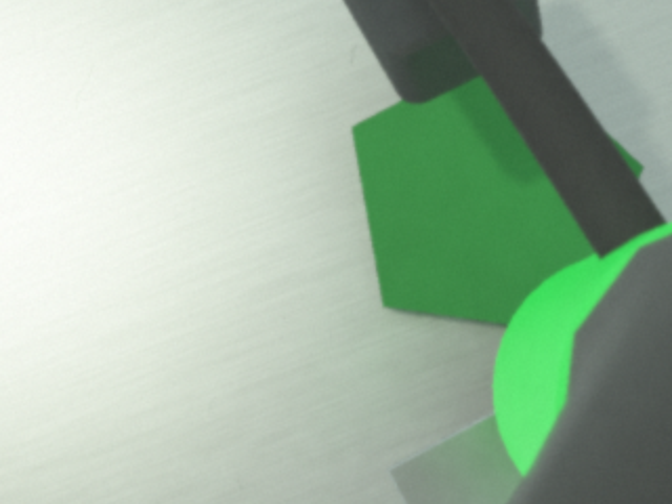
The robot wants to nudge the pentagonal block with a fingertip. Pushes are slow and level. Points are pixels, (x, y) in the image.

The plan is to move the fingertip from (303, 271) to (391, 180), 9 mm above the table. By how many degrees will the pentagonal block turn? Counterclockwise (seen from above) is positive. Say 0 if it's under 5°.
-11
